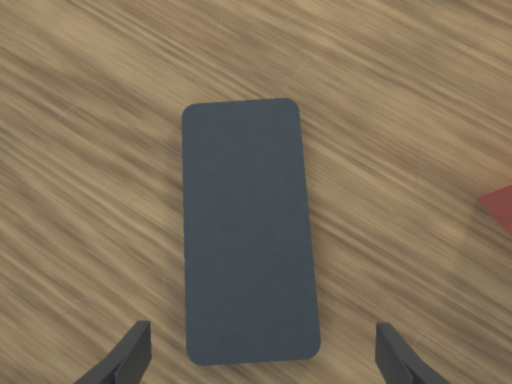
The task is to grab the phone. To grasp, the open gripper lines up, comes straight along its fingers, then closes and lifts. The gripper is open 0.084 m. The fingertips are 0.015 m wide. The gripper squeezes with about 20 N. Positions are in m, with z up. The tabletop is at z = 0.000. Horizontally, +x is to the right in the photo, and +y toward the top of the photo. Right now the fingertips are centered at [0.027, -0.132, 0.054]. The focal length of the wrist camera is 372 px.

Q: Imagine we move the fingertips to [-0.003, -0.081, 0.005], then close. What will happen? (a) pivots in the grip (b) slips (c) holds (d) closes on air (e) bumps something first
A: e
